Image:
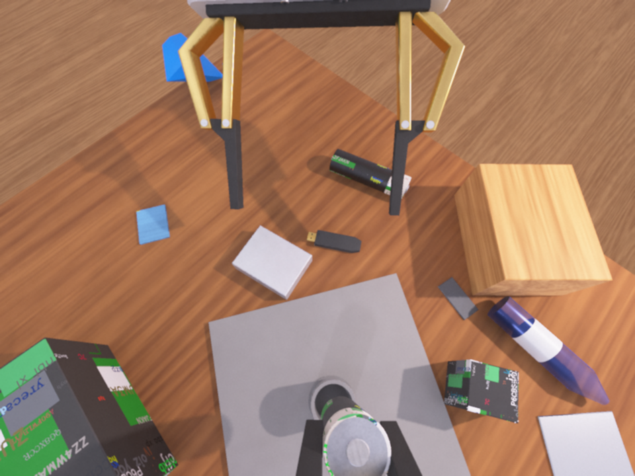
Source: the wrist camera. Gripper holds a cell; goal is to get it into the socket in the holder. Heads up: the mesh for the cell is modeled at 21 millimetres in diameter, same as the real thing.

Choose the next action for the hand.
Move the cell 0.0023 m left and 0.0035 m toward the top of the picture. Then guide it straight in.
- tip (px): (341,418)
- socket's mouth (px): (333,404)
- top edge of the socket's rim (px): (333,383)
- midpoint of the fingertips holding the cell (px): (351,434)
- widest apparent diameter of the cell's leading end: 46 px
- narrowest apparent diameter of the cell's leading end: 40 px
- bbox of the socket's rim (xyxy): [314, 383, 352, 426]
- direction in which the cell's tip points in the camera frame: [-0.02, 0.37, 0.93]
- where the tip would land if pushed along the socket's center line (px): (337,411)
